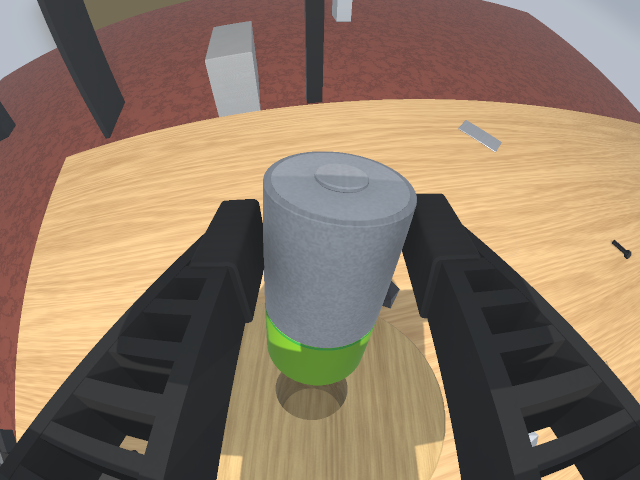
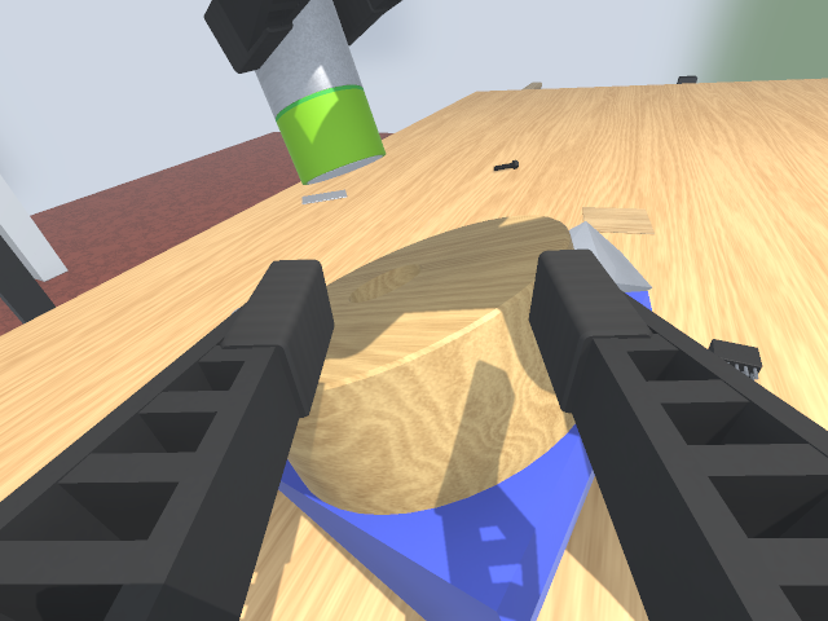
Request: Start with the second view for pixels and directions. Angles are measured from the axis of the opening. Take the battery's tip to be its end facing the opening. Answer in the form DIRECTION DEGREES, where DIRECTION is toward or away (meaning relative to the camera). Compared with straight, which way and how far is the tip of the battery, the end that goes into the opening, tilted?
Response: toward 2
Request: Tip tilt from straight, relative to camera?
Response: 2° toward the camera.
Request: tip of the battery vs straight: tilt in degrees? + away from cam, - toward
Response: -2°
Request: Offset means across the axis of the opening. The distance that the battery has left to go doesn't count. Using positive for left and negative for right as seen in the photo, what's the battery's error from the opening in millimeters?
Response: -4.3 mm
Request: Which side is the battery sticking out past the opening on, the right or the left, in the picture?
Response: right
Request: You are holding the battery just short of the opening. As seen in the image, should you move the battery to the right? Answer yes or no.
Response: No
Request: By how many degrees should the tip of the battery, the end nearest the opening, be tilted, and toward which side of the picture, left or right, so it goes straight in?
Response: 4° to the right
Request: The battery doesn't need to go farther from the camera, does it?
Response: Yes, it does.
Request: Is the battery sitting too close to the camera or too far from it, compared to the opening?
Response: Too close
